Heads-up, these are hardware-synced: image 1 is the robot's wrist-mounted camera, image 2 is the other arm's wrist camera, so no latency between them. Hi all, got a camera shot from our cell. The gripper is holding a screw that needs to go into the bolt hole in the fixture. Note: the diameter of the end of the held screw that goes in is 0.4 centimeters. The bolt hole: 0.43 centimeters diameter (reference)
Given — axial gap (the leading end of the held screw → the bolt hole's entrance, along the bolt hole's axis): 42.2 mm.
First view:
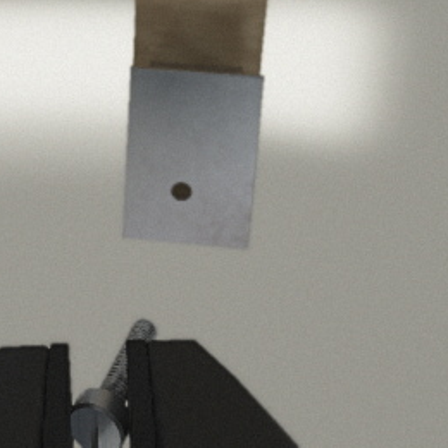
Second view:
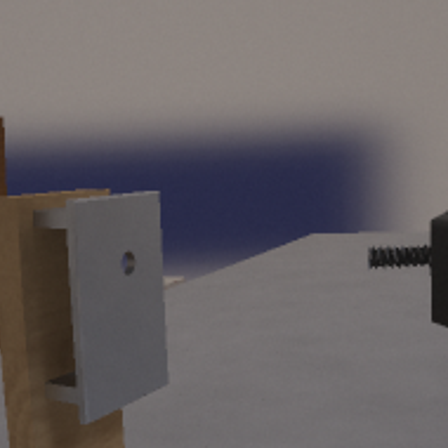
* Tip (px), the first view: (145, 329)
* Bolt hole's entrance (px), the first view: (181, 191)
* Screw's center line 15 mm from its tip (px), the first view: (109, 401)
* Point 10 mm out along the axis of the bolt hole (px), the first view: (180, 216)
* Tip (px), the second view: (367, 258)
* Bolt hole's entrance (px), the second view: (128, 263)
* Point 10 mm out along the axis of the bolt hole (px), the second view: (177, 265)
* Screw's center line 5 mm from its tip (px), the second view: (399, 256)
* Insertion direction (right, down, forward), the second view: [-0.87, 0.05, 0.50]
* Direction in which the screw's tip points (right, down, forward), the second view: [-0.96, 0.06, 0.28]
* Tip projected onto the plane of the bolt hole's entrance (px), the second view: (140, 253)
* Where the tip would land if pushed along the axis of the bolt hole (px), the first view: (160, 195)
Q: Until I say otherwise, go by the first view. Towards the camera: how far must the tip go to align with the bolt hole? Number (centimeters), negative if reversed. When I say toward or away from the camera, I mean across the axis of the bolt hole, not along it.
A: 0.13
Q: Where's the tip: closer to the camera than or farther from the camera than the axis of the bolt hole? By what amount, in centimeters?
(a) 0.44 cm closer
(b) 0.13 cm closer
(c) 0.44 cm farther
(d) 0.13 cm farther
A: d
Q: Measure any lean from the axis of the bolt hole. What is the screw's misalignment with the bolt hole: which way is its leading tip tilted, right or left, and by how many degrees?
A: Right, 14 degrees
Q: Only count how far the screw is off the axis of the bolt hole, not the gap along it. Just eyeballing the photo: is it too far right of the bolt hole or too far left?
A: It's too far left.
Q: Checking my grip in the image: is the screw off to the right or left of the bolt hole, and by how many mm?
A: Left, 4.1 mm
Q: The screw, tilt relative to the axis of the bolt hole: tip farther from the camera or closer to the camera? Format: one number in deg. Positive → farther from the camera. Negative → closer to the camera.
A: -1
